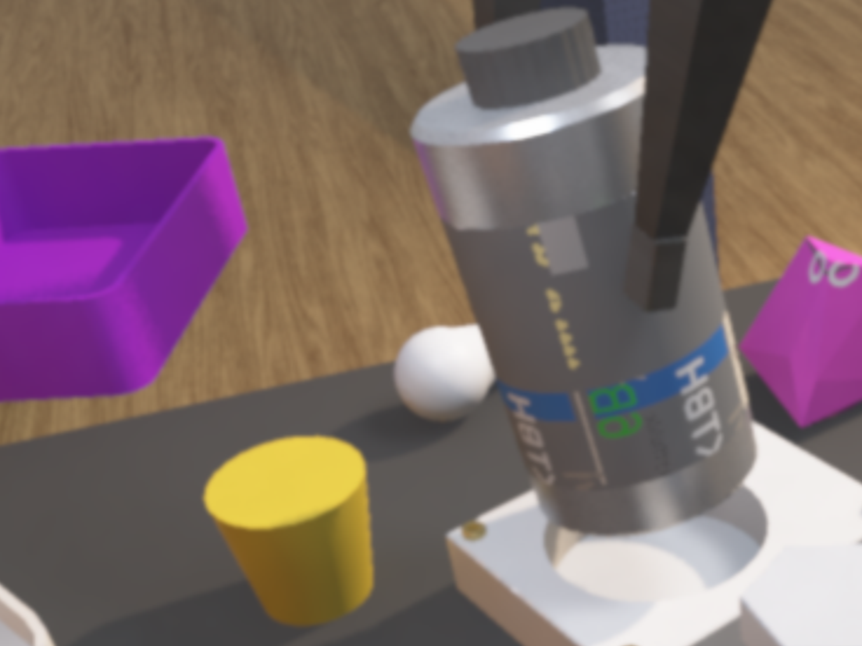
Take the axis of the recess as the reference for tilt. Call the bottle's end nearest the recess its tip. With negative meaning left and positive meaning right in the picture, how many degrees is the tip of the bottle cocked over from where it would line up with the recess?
9°
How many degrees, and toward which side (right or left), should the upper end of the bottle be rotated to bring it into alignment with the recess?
9° to the right
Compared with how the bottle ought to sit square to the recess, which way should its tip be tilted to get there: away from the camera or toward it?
Away from the camera
